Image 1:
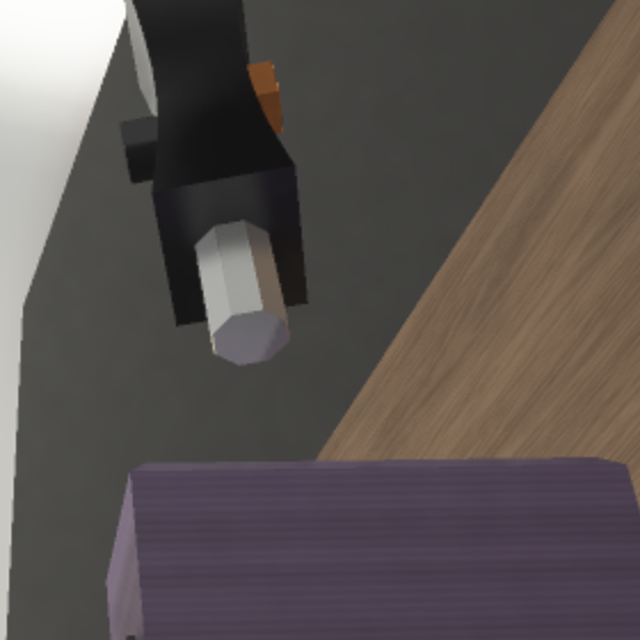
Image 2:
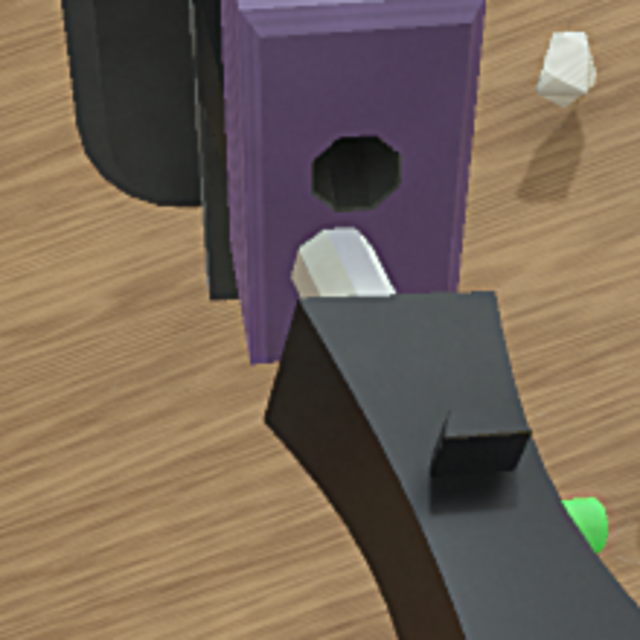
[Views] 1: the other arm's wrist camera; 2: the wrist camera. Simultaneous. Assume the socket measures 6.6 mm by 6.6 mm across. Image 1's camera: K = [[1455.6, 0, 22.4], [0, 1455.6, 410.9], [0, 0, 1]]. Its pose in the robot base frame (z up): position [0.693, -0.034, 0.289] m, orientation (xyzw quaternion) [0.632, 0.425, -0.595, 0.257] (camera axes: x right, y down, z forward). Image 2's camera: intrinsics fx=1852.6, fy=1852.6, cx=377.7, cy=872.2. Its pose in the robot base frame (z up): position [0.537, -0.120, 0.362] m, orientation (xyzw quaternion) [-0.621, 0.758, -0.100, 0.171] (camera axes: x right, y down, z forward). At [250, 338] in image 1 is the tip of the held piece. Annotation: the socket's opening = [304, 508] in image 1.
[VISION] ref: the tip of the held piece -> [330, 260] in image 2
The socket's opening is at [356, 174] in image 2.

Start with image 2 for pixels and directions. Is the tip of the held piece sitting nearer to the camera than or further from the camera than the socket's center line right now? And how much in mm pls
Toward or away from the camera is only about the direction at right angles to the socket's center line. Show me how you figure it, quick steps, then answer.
Image 2: tip at [330, 260], socket at [356, 174]
Image 1: tip at [250, 338], socket at [304, 508]
Let g be the gap along the axis, d the offset away from image 2's camera, and s the offset to the right in image 2
s ≈ -3.2 mm
In image 2 it looks 5.2 mm out along the axis: 0.65 g + 0.76 d + 0.01 s = 5.2
In image 1 it looks 13.2 mm out along the axis: 0.9 g - 0.19 d - 0.39 s = 13.2
Solving: g = 12.5 mm, d = -3.8 mm
Answer: nearer, 3.8 mm
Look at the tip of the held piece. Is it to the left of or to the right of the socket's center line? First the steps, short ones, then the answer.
Tip at [330, 260], socket at [356, 174]
Gap along the axis ≈ 12.4 mm
Pushed straight in, it lands at [307, 143]
Its miss has a component of 41.6 px to the left
Scale that way ≈ 13.16 px/mm
Offset = 41.6 / 13.16 = 3.2 mm
Answer: left
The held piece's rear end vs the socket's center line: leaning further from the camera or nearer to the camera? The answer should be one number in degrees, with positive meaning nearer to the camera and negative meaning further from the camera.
-2
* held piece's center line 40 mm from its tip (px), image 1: [189, 35]
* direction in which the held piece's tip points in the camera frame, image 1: [0.04, 0.74, -0.67]
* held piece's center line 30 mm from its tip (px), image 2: [484, 574]
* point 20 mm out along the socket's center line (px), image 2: [397, 364]
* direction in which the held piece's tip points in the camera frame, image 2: [-0.34, -0.83, 0.45]
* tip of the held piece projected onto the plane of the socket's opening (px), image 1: [271, 484]
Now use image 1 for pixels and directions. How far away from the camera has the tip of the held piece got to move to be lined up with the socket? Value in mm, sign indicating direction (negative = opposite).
4.5
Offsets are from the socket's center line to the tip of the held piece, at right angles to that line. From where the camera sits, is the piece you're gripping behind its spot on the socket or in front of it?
In front
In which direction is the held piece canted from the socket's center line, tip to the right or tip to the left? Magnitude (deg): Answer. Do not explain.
right, 2 degrees
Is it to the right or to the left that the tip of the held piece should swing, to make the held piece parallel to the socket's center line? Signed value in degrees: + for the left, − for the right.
2
